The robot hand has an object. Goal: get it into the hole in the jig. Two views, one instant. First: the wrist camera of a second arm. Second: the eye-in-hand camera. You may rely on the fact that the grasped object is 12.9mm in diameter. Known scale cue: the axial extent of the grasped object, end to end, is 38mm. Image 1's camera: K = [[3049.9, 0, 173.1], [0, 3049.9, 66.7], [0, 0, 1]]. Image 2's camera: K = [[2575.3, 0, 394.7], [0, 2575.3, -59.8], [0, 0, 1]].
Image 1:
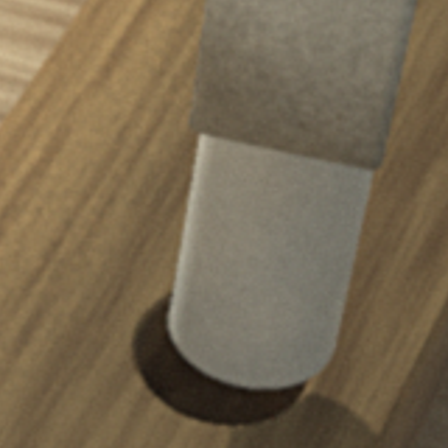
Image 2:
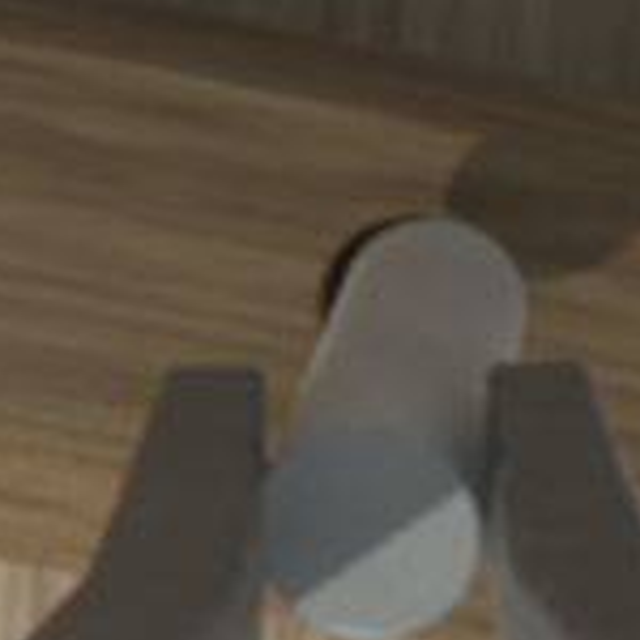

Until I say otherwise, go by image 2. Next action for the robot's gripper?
Swing the object's rear end 6.0° right, pivoting on its tip. Shift the object 1.3 mm left and 1.9 mm away from the camera. Then guide it straight in.
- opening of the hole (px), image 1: [224, 353]
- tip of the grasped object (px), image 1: [252, 328]
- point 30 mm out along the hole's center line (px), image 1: [271, 82]
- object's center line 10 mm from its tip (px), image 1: [271, 231]
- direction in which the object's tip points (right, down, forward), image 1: [-0.13, 0.78, 0.62]
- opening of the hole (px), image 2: [416, 306]
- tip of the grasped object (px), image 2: [435, 306]
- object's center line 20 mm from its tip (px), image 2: [402, 413]
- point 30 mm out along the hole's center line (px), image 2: [413, 475]
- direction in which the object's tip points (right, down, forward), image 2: [0.12, -0.20, 0.97]
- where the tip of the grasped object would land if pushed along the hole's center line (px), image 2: [435, 281]
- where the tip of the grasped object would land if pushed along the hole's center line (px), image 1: [244, 371]
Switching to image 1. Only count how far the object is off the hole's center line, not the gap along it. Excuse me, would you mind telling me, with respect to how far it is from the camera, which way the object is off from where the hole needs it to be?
Too near the camera
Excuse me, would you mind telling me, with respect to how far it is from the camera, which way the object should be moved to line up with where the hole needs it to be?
Farther from the camera
